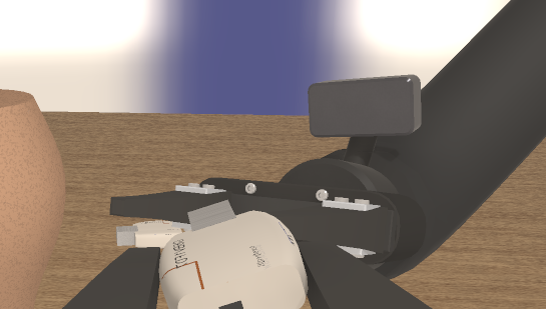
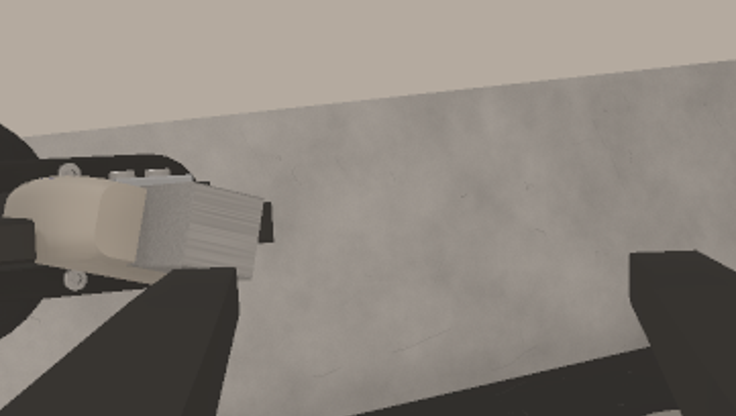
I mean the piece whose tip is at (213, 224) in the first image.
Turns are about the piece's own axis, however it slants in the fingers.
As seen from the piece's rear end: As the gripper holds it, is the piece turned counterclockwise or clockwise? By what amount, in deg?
14.5° counterclockwise
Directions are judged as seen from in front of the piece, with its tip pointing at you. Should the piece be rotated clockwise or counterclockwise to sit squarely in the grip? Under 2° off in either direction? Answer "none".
Counterclockwise
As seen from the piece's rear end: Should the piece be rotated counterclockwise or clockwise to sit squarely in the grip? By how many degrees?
14.5° clockwise
